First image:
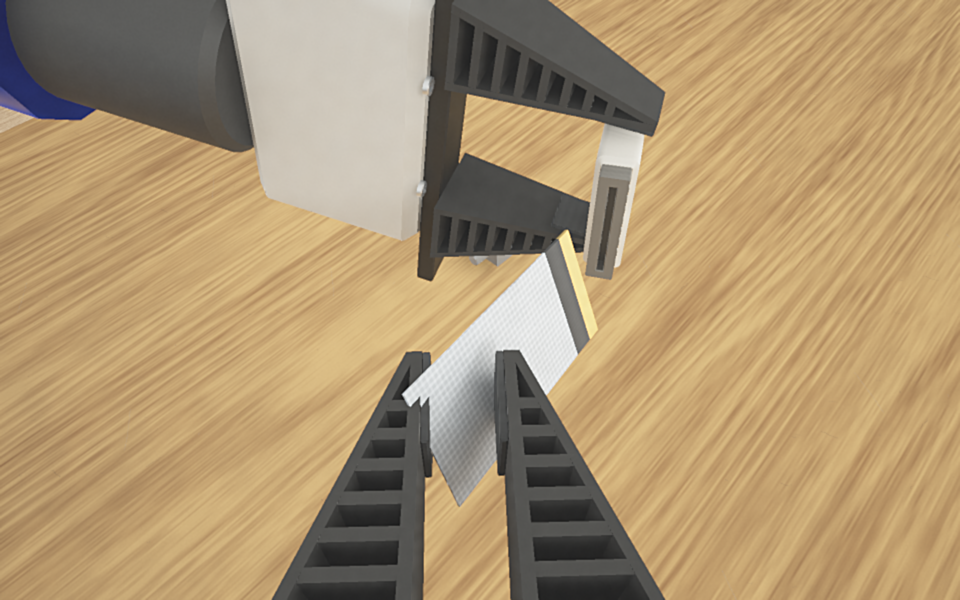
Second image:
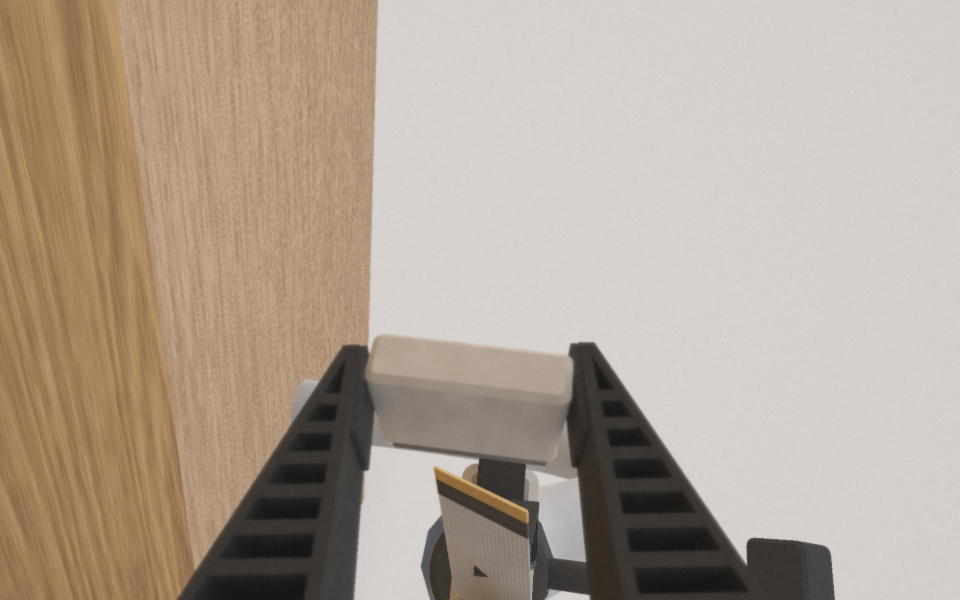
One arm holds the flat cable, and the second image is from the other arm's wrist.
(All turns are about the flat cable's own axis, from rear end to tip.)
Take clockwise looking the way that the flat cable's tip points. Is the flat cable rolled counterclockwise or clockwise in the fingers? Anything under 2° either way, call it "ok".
Counterclockwise
